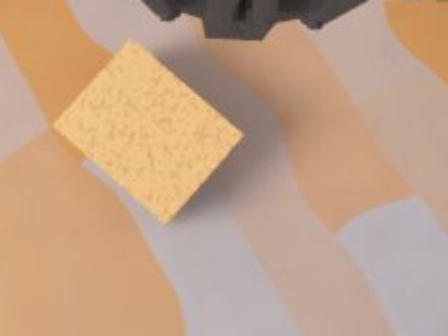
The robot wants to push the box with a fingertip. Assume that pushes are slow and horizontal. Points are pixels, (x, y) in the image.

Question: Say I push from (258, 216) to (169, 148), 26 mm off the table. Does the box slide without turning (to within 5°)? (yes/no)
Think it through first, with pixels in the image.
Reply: In the image, it goes mostly left.
The center of mass is at (149, 136).
The push's line passes through the center of mass.
Pushing left, through the center of mass, slides it with almost no turn.
Answer: yes
